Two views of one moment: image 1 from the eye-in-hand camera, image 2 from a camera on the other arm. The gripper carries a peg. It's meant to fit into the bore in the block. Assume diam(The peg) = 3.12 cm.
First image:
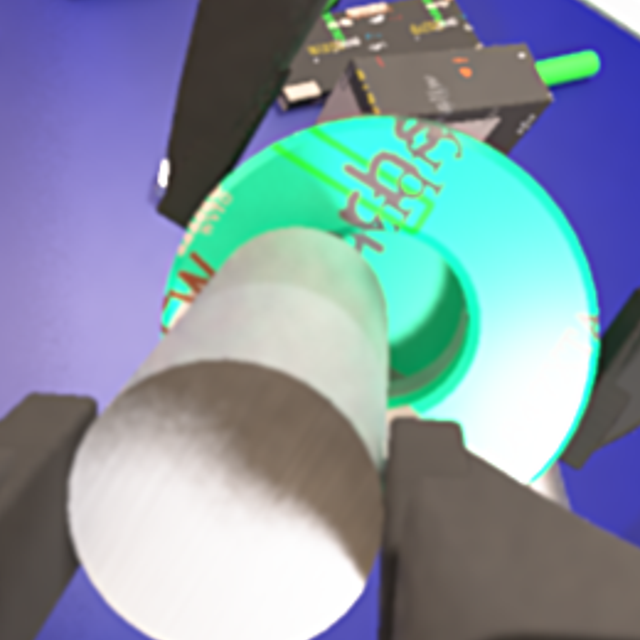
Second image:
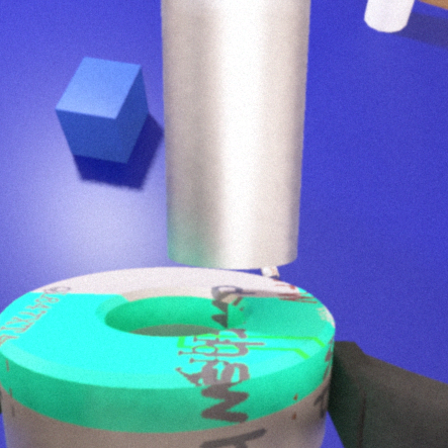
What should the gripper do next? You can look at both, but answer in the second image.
Move the peg 13.6 mm to the left and 3.5 mm nearer to the camera. Then guide it straight in.
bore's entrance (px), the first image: x=377, y=324
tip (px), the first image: x=297, y=318
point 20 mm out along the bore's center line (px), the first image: x=376, y=348
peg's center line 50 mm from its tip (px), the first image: x=266, y=401
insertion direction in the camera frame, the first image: [0.04, -0.19, 0.98]
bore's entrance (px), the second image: x=175, y=308
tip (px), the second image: x=232, y=254
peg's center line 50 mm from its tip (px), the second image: x=235, y=23
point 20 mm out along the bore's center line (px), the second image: x=174, y=225
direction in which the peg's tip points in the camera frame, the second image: [-0.01, 0.96, 0.28]
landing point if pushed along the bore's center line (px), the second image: x=230, y=304
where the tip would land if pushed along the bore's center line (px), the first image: x=303, y=304
